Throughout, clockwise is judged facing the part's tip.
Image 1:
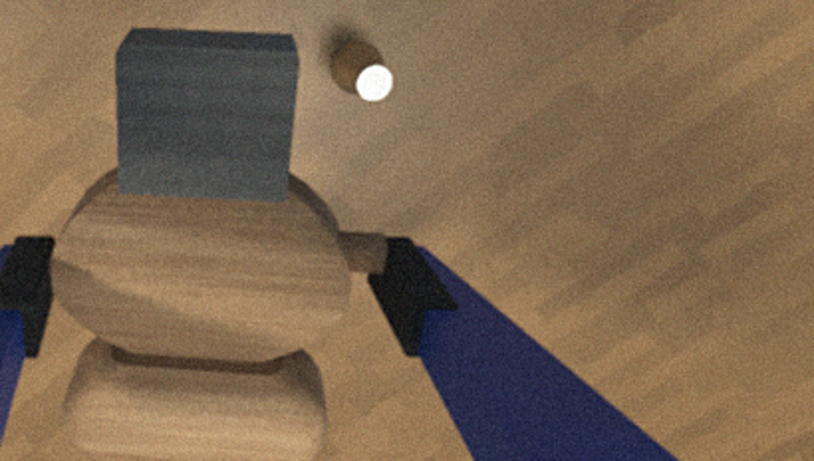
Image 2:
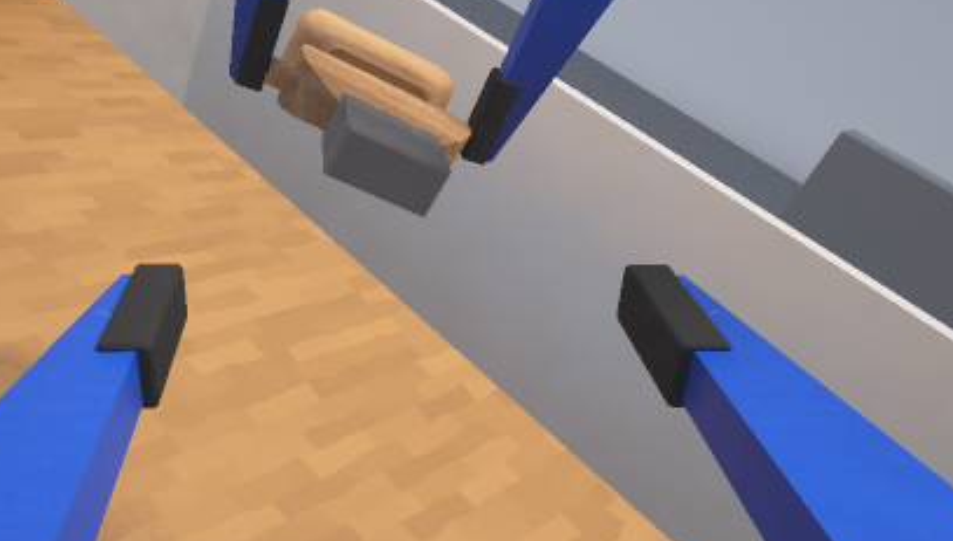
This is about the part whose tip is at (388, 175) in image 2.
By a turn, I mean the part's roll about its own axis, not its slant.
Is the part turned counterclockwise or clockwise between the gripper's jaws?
Clockwise
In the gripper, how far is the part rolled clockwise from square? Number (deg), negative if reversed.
7
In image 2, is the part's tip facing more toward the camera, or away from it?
Toward
